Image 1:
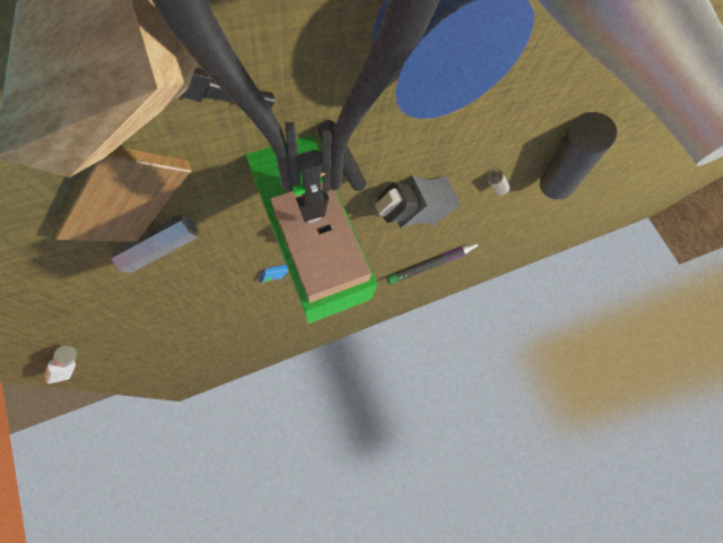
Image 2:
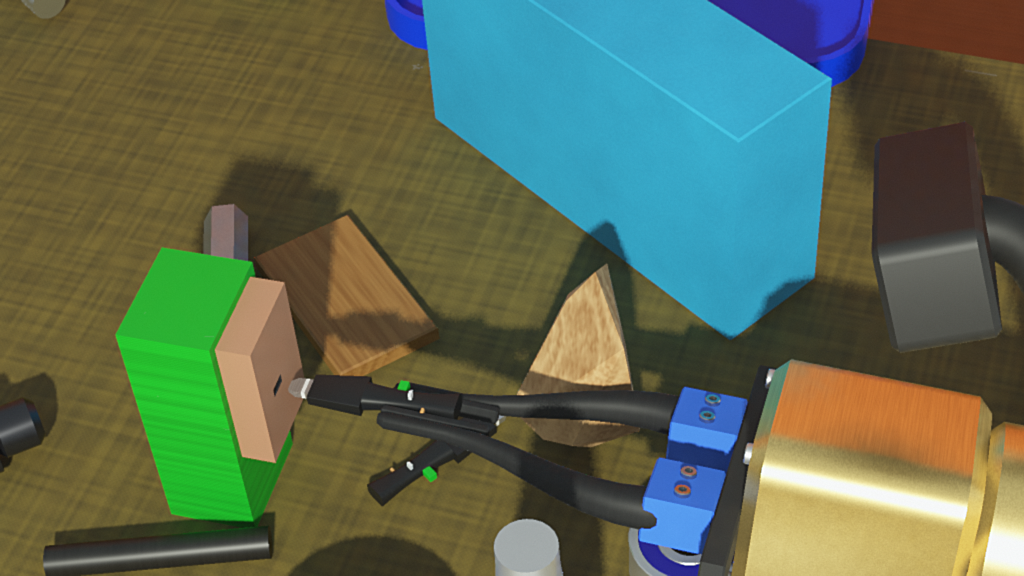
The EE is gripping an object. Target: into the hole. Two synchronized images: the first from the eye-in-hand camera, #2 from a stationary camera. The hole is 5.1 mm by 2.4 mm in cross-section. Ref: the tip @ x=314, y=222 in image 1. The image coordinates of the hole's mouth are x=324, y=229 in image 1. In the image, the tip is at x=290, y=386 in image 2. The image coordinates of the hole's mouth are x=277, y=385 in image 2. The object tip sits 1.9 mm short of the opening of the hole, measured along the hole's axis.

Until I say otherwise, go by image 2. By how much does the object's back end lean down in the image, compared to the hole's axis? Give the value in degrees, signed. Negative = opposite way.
-2
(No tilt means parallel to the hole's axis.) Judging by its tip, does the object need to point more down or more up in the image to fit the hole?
up
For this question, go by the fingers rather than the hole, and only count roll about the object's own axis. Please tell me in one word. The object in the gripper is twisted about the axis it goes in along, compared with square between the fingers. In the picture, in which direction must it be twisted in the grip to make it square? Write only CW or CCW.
CW
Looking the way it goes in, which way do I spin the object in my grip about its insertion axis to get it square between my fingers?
Clockwise
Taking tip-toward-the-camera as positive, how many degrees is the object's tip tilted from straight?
-2 degrees
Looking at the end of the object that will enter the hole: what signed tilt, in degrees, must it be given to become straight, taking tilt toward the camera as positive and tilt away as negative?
2°
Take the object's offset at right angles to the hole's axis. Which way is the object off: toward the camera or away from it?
Away from the camera, 4.5 mm.
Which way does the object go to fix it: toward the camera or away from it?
Toward the camera, 4.5 mm.
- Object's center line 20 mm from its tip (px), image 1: x=312, y=199
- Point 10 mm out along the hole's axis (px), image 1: x=324, y=217
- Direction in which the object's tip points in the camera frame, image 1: [-0.09, 0.26, 0.96]
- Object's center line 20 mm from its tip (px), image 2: x=363, y=395
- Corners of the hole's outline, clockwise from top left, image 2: x=280, y=374, x=281, y=380, x=275, y=396, x=273, y=389
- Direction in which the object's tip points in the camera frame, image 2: [-0.96, -0.11, 0.24]
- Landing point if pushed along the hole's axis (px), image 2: x=283, y=385
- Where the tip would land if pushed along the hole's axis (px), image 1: x=314, y=224
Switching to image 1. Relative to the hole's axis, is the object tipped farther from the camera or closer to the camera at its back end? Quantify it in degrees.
3° closer
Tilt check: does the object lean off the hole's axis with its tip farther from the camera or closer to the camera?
Farther
